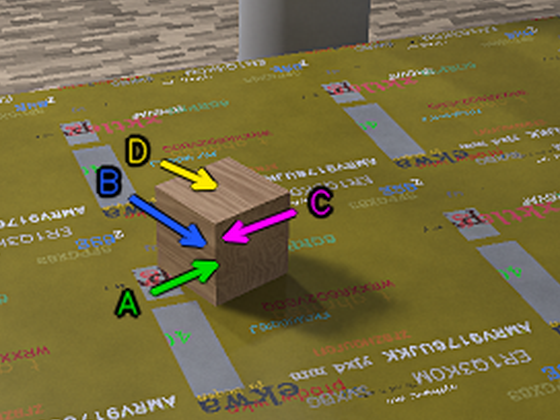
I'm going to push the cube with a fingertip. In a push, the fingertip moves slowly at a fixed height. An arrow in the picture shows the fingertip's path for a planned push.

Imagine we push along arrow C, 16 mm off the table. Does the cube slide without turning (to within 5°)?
Yes.
